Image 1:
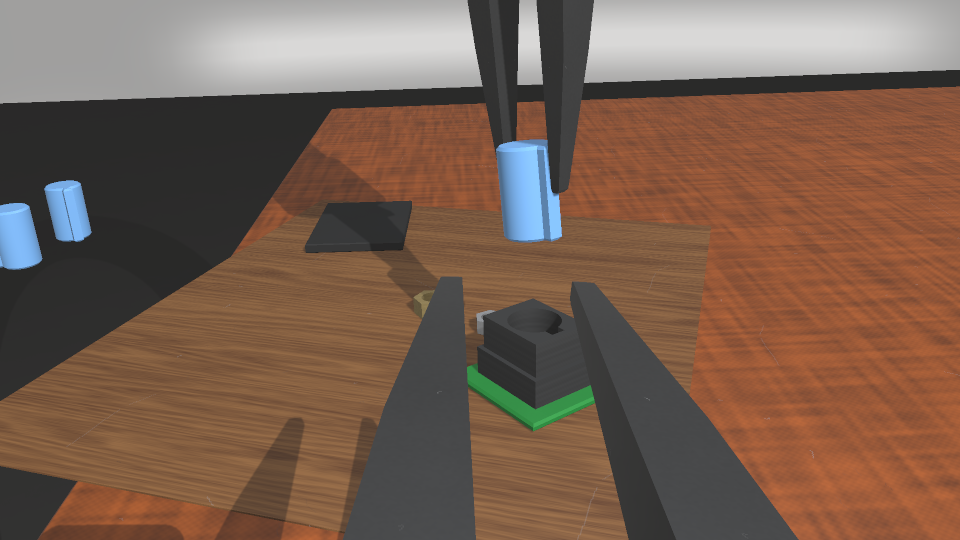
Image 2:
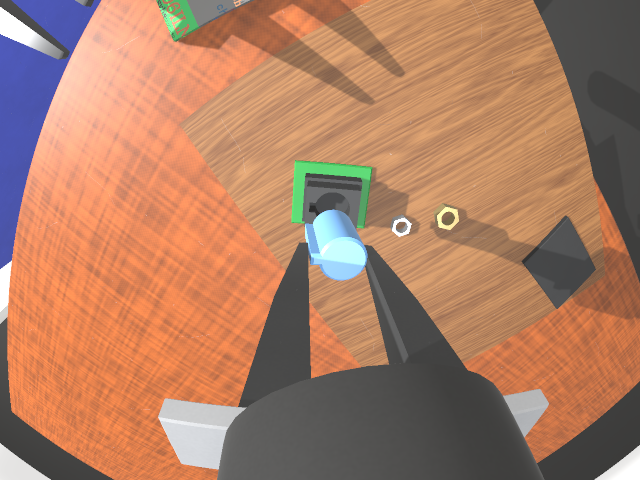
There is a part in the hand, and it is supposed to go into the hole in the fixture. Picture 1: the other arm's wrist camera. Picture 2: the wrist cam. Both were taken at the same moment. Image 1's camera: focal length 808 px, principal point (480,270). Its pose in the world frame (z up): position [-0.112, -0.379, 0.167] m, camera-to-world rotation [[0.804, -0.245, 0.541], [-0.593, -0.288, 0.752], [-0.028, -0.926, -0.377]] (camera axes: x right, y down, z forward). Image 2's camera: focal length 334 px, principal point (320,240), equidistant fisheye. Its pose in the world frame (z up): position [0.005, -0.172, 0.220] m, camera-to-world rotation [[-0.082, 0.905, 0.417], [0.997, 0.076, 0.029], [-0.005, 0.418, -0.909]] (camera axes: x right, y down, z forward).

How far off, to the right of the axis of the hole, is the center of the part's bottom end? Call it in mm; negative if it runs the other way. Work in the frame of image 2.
-1.1

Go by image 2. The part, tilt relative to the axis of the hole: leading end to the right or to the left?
Left

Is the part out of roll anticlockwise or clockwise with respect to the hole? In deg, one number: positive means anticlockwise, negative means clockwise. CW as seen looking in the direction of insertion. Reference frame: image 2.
+1.1

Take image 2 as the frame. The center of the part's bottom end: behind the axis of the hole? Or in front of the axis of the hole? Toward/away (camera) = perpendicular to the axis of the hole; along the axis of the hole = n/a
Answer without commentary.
In front

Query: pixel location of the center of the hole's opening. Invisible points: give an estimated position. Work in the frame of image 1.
(534,320)

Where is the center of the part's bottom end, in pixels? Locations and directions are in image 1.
(531,235)

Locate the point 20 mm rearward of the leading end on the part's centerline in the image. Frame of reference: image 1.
(527,182)

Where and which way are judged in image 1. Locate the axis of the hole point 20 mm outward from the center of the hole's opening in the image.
(534,272)

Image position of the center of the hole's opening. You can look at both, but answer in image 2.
(332,209)

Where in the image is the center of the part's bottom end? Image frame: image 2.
(331,228)

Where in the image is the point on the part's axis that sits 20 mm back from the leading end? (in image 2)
(338,245)

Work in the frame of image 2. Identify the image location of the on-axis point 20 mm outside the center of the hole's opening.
(333,221)

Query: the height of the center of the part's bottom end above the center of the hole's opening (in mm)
36.0

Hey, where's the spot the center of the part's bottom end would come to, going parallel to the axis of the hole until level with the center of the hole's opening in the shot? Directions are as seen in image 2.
(330,205)

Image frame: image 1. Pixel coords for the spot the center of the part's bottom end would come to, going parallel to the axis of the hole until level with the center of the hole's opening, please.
(532,323)

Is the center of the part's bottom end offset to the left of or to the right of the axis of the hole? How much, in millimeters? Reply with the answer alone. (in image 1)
0.9 mm left

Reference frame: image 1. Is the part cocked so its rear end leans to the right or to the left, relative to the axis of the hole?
Left
